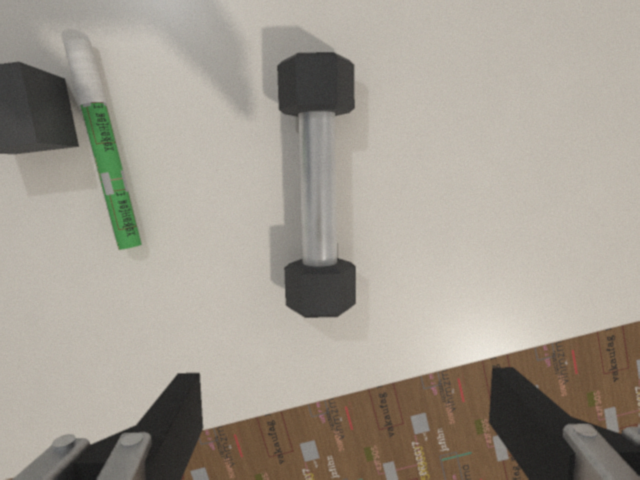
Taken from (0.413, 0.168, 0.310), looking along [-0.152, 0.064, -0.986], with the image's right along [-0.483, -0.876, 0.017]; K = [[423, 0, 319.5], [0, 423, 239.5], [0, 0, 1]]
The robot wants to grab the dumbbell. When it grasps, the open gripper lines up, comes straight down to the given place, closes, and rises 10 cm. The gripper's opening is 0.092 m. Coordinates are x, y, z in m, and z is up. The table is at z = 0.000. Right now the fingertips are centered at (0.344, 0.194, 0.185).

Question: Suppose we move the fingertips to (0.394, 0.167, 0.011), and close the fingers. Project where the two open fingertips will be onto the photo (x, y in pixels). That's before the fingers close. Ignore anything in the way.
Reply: (261, 193) and (392, 192)

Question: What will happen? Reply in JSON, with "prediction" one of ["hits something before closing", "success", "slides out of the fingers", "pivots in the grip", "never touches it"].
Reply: {"prediction": "success"}

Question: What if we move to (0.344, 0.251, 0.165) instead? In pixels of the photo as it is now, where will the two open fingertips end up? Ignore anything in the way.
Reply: (82, 442) and (329, 437)

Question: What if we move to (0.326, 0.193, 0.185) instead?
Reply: (232, 445) and (515, 439)

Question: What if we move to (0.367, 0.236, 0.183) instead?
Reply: (51, 400) and (338, 395)

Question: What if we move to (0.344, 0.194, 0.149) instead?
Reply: (224, 352) and (453, 349)

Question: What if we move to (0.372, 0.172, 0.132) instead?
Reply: (244, 259) and (458, 256)

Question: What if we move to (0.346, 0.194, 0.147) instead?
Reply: (223, 346) and (449, 343)
